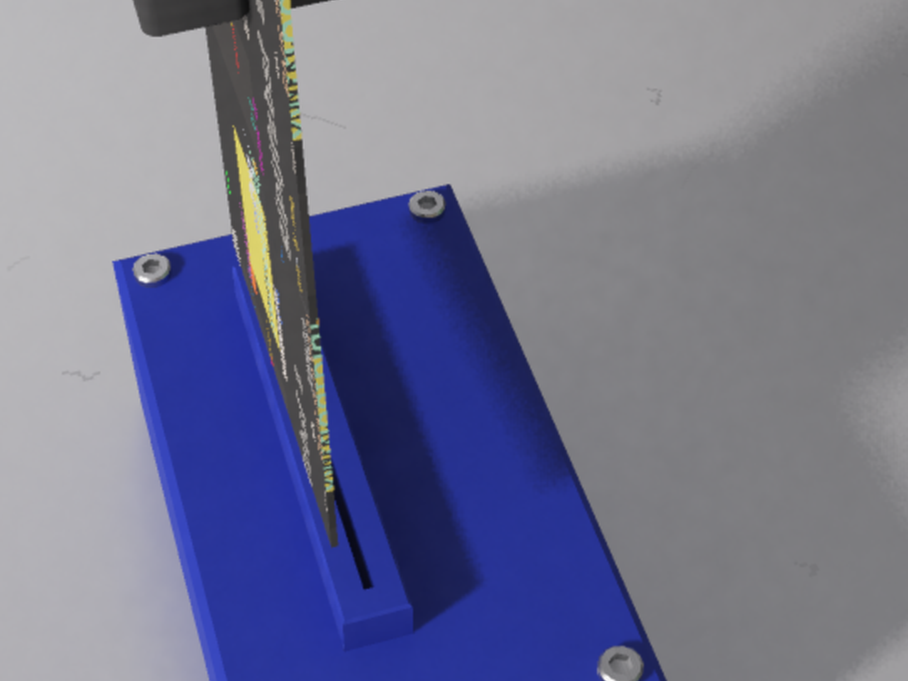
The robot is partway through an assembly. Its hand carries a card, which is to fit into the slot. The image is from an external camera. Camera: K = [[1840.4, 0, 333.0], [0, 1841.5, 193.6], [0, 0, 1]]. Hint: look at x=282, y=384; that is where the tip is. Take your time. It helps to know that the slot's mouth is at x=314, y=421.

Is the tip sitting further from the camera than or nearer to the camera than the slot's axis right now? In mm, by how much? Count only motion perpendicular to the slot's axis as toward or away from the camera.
2.4 mm nearer

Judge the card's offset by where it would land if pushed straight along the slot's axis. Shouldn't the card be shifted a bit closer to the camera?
No

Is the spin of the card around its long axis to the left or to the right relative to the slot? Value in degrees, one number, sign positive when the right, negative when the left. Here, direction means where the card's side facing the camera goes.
0.0

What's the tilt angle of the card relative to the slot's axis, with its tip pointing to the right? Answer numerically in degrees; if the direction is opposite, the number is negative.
0.2

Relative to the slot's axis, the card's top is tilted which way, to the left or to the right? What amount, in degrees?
0.2 deg left

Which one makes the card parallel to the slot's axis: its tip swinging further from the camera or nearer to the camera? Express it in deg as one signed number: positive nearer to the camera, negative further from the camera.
-3.0

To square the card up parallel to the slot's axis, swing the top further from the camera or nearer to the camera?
nearer

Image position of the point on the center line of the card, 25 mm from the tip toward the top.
x=267, y=252

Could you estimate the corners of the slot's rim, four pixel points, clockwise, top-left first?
x=264, y=282, x=274, y=280, x=372, y=581, x=361, y=584

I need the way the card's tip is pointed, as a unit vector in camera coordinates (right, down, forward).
[0.05, 0.72, 0.69]

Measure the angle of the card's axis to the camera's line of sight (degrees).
40.3

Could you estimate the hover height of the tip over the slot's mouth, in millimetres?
12.3

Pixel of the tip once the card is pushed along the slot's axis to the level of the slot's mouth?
x=288, y=439

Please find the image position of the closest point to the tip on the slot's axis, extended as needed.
x=310, y=366

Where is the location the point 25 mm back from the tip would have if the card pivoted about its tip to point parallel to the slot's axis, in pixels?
x=268, y=259
